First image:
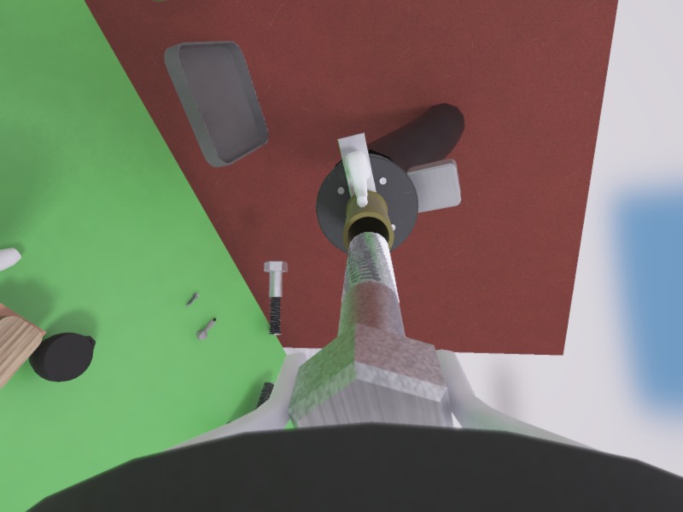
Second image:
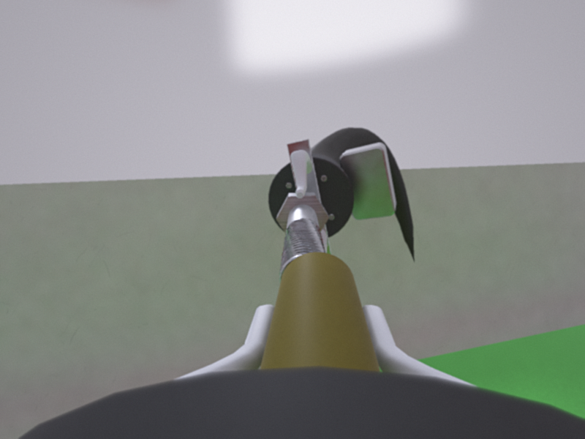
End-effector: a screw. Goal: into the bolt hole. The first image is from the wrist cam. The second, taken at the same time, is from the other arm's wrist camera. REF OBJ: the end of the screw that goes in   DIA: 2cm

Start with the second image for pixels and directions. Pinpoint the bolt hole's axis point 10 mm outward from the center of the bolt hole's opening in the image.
(317, 274)

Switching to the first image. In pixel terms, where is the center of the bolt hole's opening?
(368, 237)

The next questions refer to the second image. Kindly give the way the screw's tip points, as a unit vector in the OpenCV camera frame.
[-0.02, 0.24, -0.97]

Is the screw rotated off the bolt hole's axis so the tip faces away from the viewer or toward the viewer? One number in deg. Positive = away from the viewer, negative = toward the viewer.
-1

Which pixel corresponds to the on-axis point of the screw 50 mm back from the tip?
(303, 238)

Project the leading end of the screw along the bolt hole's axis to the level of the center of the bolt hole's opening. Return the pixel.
(304, 289)

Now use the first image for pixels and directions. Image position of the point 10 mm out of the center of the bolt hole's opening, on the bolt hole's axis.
(368, 242)

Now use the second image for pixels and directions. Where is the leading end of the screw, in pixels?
(304, 279)

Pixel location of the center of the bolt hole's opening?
(317, 286)

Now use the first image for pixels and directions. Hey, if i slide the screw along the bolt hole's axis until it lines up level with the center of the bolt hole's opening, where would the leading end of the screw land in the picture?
(368, 246)

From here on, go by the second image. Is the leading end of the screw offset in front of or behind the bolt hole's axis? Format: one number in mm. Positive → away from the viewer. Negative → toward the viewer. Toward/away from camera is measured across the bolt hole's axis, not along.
1.2

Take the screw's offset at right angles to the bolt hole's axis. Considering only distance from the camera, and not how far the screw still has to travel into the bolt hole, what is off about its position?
It is too far from the camera

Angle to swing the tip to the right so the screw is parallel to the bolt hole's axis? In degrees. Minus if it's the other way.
-3

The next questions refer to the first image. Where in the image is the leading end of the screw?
(368, 250)

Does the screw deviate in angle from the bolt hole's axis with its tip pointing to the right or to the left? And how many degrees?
0°

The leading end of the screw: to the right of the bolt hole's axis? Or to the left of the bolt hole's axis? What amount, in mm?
left, 0.3 mm
